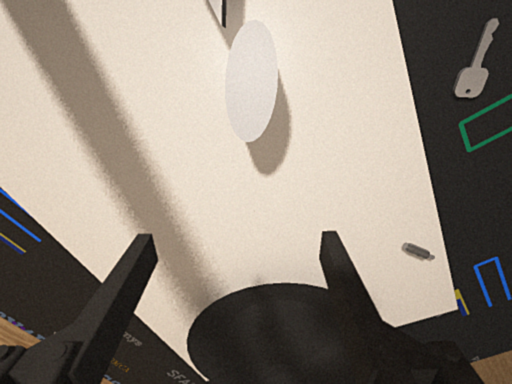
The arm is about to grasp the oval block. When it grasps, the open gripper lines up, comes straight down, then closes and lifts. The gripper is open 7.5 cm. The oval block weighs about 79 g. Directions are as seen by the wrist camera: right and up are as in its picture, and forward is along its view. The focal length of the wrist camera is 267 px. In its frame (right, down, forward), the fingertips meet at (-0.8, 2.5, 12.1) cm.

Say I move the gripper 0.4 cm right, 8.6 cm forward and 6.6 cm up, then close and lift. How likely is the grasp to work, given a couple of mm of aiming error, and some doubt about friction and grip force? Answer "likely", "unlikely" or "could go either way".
could go either way

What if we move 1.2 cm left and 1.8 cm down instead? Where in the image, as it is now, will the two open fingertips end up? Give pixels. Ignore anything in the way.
(128, 287) and (293, 285)

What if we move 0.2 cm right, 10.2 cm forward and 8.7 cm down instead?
(204, 326) and (293, 325)

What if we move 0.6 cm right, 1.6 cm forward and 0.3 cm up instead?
(178, 235) and (324, 233)

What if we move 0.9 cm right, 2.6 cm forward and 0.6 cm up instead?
(189, 226) and (325, 224)

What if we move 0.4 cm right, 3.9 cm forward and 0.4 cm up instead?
(186, 227) and (310, 226)

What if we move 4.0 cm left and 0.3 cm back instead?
(64, 248) and (232, 246)

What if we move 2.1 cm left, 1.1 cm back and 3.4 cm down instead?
(95, 334) and (276, 333)
